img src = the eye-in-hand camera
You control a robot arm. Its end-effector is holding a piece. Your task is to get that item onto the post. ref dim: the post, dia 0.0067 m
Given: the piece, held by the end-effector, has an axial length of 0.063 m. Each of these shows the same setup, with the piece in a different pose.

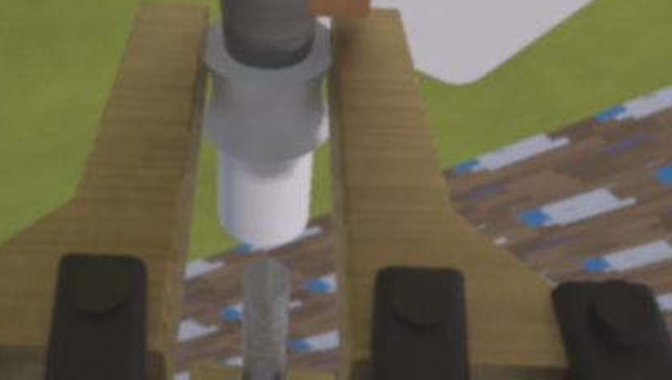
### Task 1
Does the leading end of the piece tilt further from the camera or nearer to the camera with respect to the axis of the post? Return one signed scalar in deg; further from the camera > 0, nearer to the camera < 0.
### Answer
-7
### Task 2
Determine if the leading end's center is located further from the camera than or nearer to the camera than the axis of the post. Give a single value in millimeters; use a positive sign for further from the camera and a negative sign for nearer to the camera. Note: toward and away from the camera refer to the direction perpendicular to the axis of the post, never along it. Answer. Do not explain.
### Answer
-1.1
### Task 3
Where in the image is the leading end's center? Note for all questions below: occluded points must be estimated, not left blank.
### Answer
(263, 213)
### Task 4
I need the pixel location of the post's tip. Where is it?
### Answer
(266, 278)
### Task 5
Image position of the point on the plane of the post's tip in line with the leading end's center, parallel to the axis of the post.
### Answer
(260, 285)
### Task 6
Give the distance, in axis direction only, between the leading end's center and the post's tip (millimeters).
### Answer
15.9 mm

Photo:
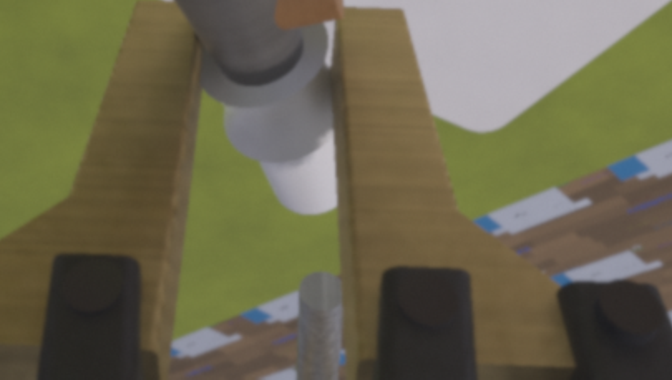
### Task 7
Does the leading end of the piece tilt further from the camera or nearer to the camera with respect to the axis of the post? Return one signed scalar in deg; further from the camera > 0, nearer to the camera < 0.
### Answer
12
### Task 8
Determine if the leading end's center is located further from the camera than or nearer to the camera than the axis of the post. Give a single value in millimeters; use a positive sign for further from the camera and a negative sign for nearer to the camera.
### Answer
1.2
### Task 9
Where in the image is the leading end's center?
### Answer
(315, 176)
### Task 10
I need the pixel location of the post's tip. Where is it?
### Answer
(322, 290)
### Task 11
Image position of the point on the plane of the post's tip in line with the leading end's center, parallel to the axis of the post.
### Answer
(310, 282)
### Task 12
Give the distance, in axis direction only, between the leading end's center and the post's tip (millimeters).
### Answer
21.9 mm

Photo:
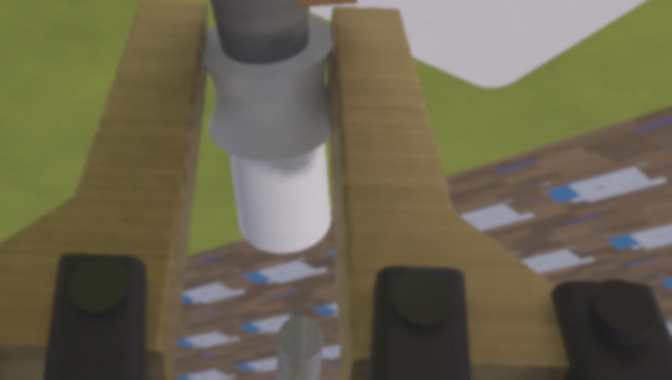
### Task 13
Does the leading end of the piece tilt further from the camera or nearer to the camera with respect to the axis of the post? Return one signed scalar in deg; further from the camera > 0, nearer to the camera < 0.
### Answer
-14
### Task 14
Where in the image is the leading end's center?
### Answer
(285, 221)
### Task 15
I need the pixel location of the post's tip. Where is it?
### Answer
(300, 337)
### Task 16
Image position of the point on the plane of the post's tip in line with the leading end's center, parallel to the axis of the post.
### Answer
(279, 336)
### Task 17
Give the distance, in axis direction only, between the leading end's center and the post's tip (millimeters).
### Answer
28.6 mm

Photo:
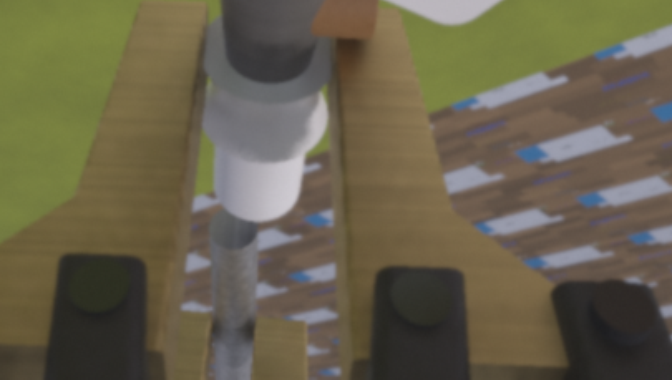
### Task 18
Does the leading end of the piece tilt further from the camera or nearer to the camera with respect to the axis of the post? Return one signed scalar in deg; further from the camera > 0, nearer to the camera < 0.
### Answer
1
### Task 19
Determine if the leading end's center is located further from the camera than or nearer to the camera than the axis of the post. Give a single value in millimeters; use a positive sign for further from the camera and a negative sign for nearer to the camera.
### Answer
2.4
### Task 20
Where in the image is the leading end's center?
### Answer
(256, 184)
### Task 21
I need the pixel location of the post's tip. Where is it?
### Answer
(233, 227)
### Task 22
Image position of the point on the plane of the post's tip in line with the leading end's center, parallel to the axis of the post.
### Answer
(256, 212)
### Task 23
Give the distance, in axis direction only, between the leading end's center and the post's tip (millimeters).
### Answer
6.5 mm

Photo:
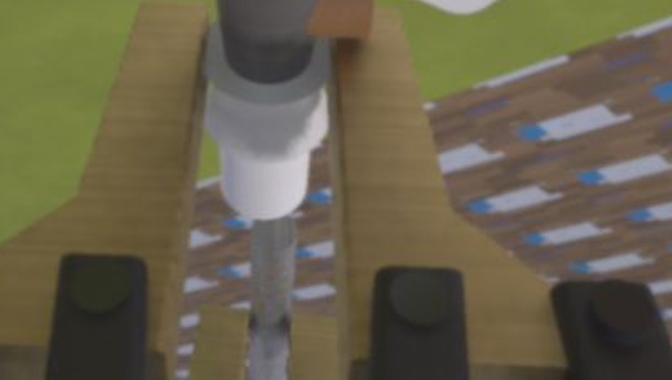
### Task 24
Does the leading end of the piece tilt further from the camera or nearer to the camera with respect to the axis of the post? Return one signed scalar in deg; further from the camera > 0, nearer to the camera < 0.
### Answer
0
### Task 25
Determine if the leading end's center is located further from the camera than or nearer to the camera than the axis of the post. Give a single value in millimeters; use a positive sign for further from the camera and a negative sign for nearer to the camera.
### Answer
-0.1
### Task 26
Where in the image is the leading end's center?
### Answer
(263, 182)
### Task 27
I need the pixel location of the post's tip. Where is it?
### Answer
(274, 230)
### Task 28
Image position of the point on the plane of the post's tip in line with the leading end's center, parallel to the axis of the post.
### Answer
(262, 230)
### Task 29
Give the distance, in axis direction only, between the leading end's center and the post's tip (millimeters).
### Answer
12.0 mm
